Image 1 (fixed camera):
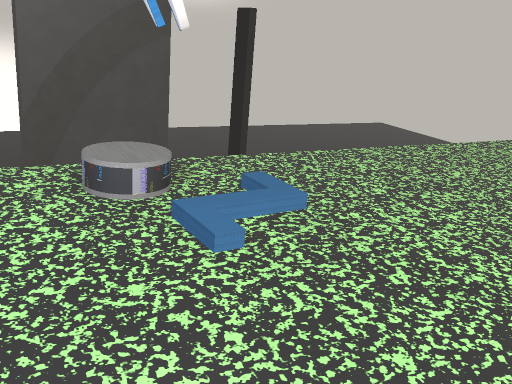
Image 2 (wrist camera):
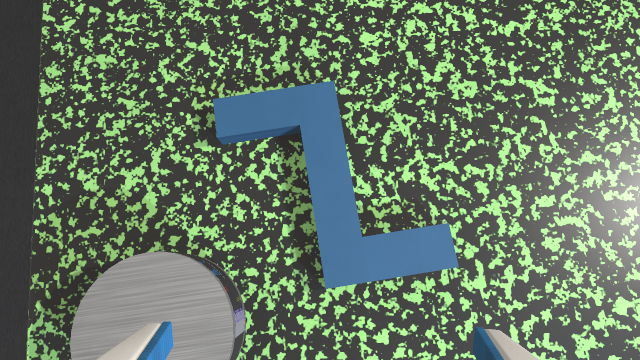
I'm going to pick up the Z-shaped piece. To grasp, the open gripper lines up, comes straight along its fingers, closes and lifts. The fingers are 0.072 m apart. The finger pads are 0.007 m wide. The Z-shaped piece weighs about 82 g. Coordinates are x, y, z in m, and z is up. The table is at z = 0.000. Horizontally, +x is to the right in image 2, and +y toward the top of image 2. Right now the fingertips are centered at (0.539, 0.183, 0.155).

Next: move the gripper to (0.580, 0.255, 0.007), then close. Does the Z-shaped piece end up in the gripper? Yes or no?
No

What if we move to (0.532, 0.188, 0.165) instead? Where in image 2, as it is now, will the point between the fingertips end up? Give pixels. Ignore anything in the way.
(291, 320)

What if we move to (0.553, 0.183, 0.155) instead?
(382, 336)

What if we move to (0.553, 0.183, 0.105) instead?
(360, 312)

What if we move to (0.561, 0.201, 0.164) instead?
(418, 260)
